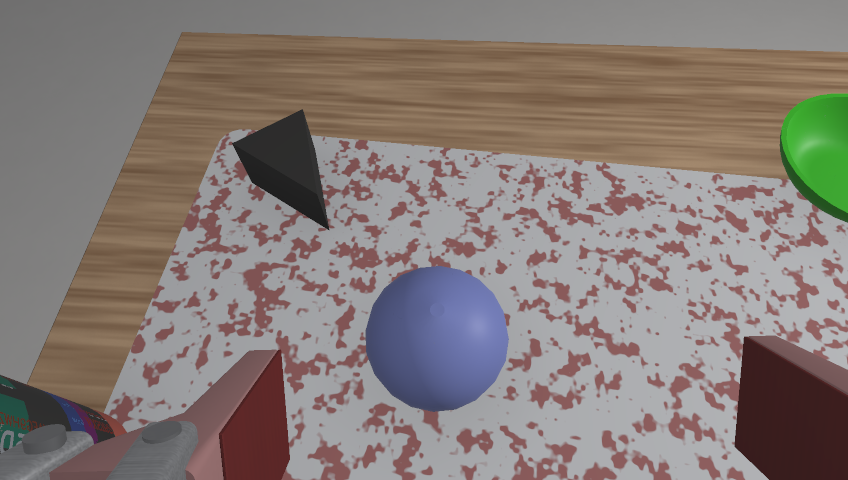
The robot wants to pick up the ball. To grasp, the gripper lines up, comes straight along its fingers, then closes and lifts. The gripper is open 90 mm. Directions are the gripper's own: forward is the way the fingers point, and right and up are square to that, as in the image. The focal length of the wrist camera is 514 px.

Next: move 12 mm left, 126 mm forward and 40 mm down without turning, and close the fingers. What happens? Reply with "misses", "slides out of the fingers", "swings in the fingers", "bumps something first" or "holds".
holds

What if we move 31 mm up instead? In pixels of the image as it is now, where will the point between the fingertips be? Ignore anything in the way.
(514, 247)
